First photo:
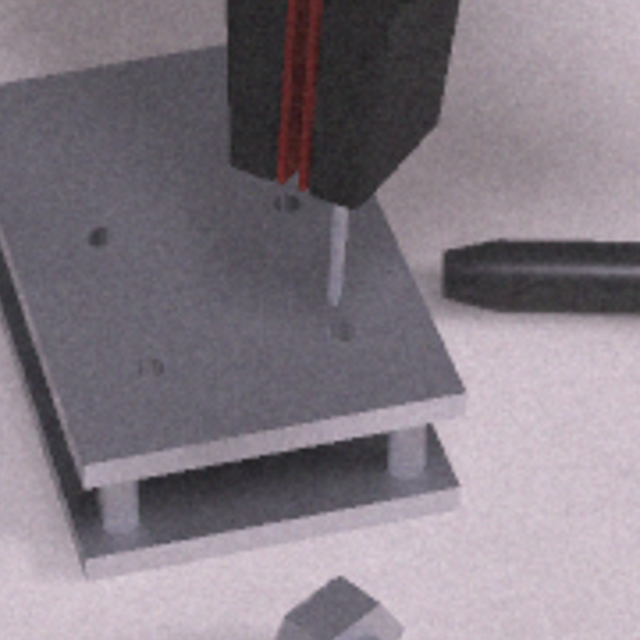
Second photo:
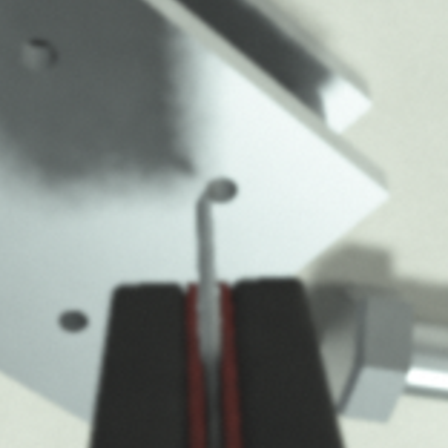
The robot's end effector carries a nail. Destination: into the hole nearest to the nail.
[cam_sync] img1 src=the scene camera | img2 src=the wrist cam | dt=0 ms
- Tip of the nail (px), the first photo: (332, 309)
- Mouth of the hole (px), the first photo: (342, 332)
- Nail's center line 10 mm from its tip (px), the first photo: (337, 243)
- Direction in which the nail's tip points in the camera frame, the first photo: [0.00, 0.81, 0.58]
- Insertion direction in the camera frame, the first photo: [0.05, 0.75, 0.66]
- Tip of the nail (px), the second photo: (202, 192)
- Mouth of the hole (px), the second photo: (221, 190)
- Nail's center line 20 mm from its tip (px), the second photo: (208, 308)
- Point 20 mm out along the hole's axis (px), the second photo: (232, 321)
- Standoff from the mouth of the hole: 1.8 mm
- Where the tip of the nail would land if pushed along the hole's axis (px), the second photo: (202, 181)
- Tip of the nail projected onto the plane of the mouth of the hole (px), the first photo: (332, 320)
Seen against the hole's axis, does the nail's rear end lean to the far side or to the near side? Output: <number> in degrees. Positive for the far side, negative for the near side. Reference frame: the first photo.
5.7
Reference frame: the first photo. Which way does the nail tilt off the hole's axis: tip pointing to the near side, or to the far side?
Near side
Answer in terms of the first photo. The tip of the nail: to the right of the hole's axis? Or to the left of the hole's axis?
Left
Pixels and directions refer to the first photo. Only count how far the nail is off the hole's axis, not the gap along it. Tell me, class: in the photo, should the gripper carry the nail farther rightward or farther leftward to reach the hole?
It should carry it farther rightward.
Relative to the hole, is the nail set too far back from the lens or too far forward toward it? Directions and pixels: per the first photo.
Too far back from the lens, 2.0 mm.
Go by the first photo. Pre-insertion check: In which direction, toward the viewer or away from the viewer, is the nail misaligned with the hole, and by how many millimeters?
Away from the viewer, 2.0 mm
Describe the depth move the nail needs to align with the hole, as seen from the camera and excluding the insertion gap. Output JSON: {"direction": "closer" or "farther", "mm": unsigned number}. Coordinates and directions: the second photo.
{"direction": "farther", "mm": 1.3}
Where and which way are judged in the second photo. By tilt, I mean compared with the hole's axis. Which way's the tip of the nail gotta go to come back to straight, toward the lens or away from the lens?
Toward
